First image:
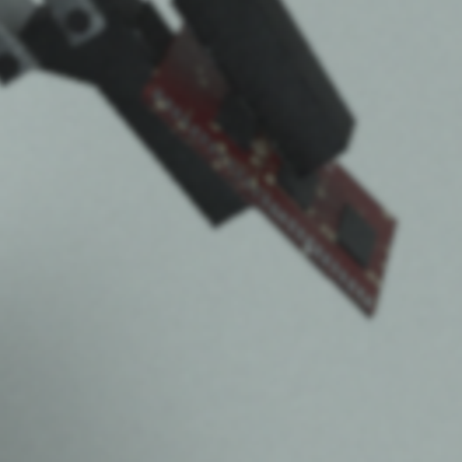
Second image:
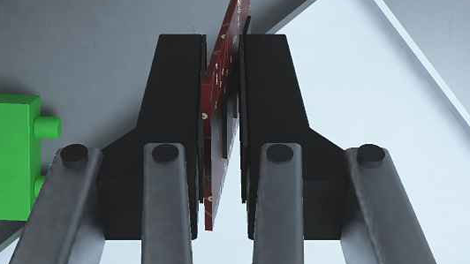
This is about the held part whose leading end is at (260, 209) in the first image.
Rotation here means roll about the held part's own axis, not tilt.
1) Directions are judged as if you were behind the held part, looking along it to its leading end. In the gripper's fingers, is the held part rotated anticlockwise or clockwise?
Clockwise
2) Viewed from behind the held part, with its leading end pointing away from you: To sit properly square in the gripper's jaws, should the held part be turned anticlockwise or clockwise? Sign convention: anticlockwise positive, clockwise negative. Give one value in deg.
+10
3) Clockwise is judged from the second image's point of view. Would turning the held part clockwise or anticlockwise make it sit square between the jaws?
Anticlockwise
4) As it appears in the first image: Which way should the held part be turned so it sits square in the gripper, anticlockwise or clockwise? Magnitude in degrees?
Clockwise, 10 deg
